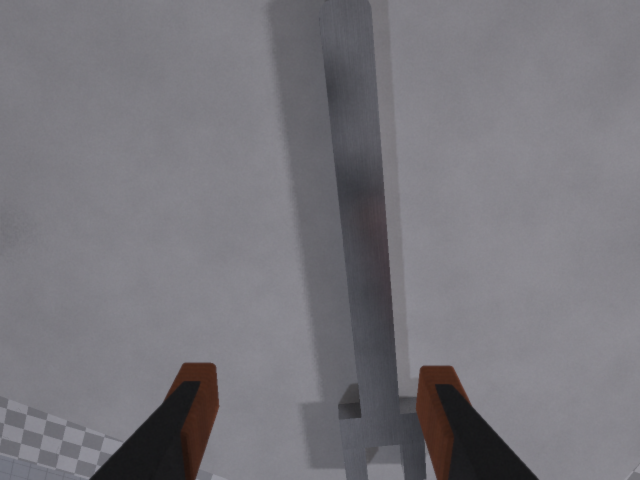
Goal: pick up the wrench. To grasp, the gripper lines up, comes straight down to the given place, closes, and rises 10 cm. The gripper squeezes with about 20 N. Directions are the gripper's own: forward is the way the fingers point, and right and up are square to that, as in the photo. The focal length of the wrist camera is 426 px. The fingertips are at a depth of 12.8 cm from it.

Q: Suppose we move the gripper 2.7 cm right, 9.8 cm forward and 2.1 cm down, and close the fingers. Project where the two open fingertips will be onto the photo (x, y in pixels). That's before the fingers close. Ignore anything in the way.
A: (313, 300) and (425, 302)

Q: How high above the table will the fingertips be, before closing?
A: 0.5 cm

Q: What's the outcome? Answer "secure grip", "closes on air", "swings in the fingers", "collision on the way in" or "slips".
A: secure grip
